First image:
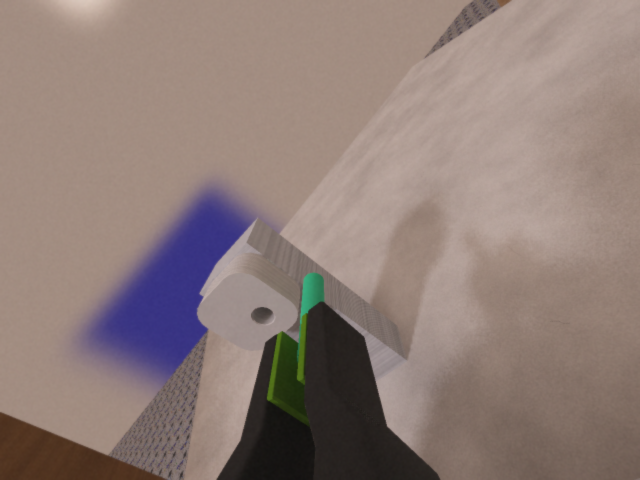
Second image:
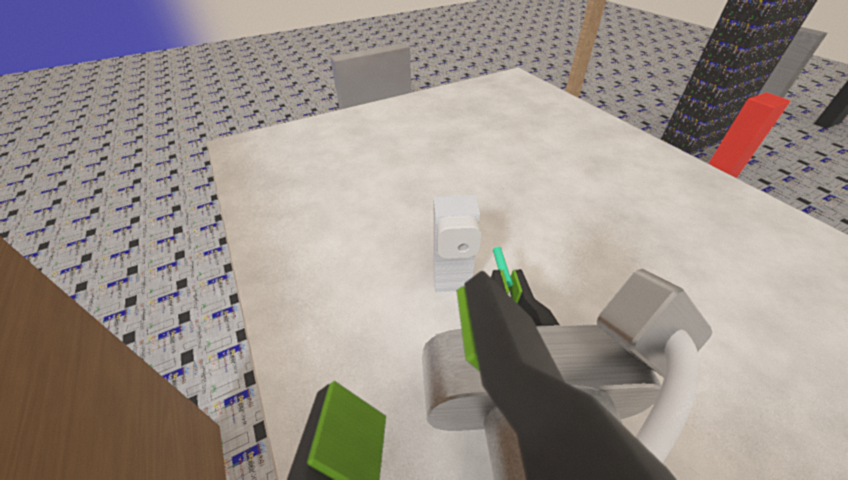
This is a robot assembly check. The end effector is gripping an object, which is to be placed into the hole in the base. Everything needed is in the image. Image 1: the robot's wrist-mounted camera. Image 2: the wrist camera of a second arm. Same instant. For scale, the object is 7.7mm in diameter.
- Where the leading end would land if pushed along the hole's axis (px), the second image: (496, 248)
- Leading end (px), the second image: (497, 249)
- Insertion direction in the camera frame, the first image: [0.01, -0.47, 0.88]
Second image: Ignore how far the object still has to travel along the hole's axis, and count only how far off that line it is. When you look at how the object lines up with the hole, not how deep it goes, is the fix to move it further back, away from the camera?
No
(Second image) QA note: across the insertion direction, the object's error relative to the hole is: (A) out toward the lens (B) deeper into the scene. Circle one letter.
B
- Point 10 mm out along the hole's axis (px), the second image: (464, 256)
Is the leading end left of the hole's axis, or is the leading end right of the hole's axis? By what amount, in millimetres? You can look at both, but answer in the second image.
Right, 27 mm
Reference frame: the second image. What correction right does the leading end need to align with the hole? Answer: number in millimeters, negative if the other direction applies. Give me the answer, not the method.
-27
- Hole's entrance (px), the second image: (463, 247)
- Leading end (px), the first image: (313, 281)
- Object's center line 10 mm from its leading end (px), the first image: (313, 297)
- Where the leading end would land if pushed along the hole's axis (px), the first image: (313, 278)
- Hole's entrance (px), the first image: (263, 316)
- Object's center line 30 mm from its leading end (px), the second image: (505, 277)
